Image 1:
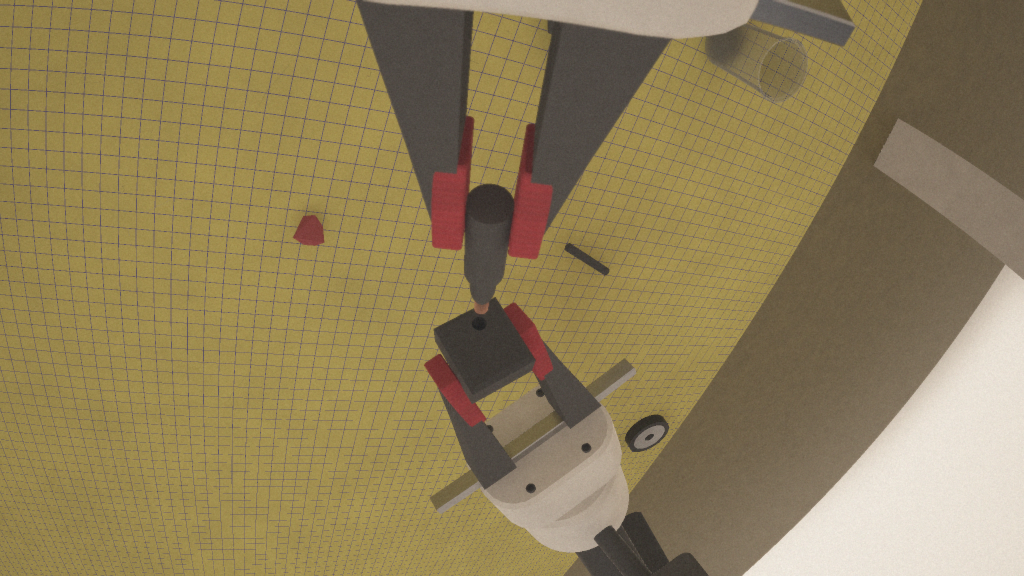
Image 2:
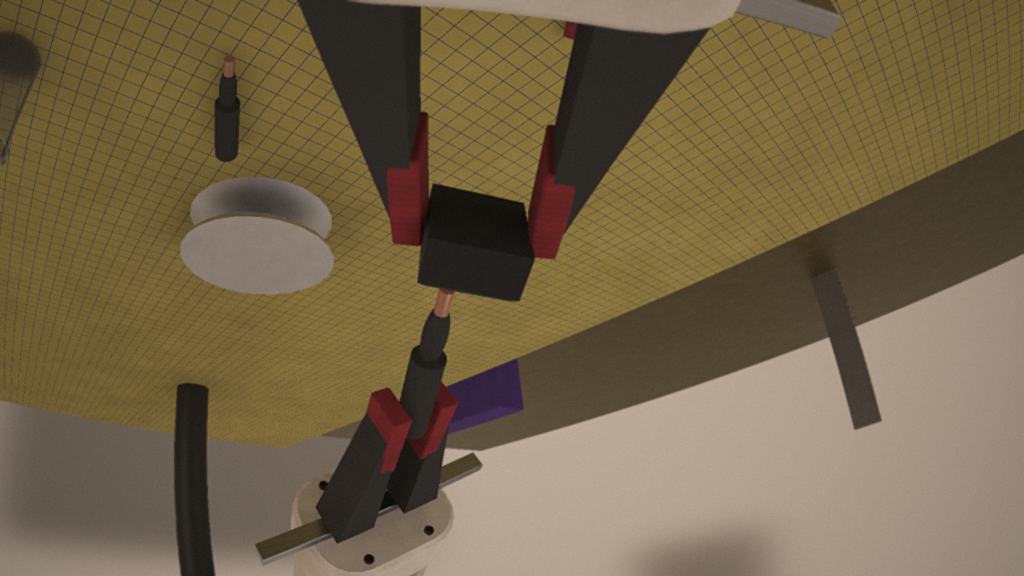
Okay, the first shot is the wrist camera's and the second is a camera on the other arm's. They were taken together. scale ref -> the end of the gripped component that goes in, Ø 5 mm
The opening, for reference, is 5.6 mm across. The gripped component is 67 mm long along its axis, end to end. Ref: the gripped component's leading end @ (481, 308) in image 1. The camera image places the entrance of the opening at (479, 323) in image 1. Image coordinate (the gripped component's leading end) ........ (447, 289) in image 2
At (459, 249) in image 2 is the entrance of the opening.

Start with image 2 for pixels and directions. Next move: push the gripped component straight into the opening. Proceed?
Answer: Yes. It's lined up and straight, so slide it straight in.
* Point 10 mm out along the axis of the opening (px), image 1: (480, 313)
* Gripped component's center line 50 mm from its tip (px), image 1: (487, 236)
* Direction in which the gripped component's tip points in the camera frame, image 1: [-0.07, 0.43, 0.90]
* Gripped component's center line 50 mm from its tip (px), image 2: (418, 397)
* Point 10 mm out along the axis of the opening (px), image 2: (451, 276)
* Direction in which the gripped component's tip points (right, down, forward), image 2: [0.28, -0.78, -0.56]
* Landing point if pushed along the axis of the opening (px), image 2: (458, 250)
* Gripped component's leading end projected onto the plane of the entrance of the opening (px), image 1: (479, 323)
